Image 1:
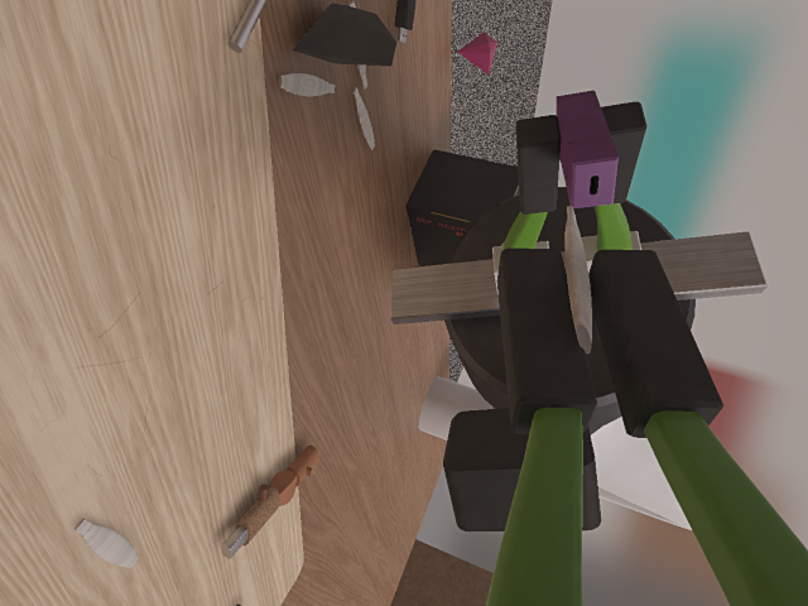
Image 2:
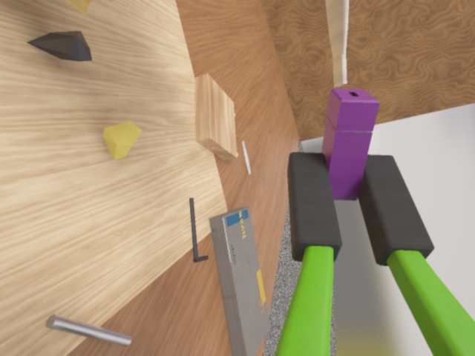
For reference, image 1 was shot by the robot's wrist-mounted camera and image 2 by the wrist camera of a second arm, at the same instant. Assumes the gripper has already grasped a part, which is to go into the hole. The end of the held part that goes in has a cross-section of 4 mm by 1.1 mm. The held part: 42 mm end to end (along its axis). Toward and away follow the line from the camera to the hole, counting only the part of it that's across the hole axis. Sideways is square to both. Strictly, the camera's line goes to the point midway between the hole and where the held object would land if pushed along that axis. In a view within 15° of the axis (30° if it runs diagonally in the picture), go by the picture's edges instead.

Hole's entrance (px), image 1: (594, 185)
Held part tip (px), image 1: (571, 215)
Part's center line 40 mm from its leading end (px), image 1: (583, 330)
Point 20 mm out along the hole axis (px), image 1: (616, 264)
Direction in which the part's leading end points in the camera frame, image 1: [0.23, -0.48, 0.85]
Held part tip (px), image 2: (340, 85)
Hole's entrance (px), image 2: (353, 94)
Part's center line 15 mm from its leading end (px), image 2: (337, 5)
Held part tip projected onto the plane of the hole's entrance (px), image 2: (338, 98)
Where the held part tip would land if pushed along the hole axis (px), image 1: (569, 206)
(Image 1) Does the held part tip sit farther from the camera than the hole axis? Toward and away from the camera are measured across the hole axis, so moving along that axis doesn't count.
Yes
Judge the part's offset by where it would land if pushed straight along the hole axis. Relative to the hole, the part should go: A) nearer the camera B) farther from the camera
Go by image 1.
A
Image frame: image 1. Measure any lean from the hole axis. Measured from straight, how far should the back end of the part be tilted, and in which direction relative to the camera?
23°, away from the camera
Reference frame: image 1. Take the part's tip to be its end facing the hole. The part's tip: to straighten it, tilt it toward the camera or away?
Toward, by 23°.
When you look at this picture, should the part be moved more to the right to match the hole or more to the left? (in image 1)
right
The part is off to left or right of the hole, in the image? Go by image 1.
Left
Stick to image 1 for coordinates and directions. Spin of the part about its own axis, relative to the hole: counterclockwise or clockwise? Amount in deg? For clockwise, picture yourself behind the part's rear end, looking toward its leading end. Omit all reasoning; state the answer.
Counterclockwise, 12°
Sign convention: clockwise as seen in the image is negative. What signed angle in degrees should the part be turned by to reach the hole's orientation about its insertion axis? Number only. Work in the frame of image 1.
-12
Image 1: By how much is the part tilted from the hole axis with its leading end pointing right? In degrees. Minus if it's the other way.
1
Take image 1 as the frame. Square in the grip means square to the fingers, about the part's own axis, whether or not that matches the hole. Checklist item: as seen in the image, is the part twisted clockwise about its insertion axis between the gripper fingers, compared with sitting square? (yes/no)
No
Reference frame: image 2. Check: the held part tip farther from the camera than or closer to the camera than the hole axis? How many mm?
Closer, 5.3 mm
